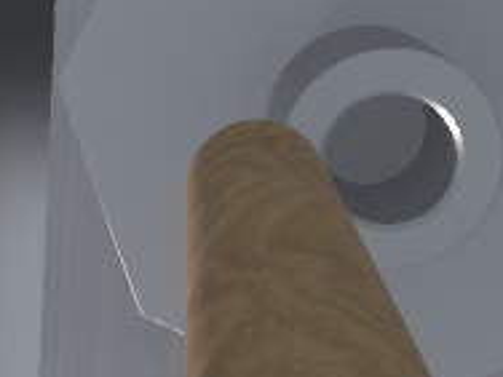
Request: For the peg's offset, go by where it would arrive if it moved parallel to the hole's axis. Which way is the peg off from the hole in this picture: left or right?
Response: left
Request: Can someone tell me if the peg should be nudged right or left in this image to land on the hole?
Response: It should be nudged right.
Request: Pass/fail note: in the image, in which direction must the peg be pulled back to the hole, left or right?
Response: Right
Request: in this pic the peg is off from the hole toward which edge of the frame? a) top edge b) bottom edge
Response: b
